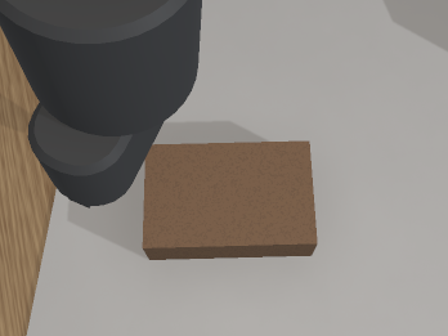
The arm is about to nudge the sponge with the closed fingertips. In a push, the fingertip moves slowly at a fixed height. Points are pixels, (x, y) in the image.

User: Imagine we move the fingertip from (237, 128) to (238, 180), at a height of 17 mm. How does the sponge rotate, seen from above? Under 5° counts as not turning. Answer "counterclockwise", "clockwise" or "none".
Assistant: clockwise
